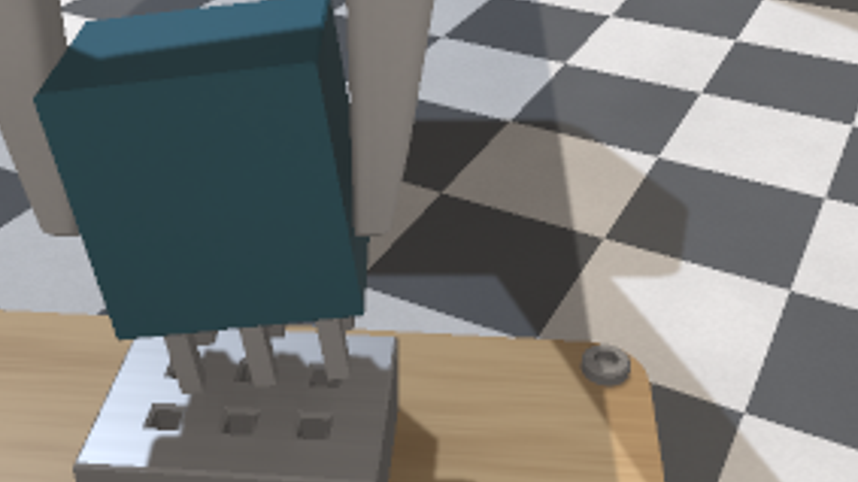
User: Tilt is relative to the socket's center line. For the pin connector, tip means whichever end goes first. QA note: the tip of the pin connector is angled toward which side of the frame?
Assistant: Right
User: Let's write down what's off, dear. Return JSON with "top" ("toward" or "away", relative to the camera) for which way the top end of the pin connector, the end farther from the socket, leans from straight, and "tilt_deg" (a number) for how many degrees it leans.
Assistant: {"top": "away", "tilt_deg": 2}
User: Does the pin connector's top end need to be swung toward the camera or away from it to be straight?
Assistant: The top end needs to be swung toward the camera.
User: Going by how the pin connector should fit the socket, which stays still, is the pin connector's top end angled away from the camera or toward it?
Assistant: The top end is angled 2 degrees away from the camera.
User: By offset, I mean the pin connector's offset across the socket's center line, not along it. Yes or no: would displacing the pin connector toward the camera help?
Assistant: Yes
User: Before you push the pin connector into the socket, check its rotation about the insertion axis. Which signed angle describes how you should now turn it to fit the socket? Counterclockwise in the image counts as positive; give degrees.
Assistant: -5°
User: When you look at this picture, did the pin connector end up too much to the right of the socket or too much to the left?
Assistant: right
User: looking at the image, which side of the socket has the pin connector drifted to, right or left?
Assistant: right
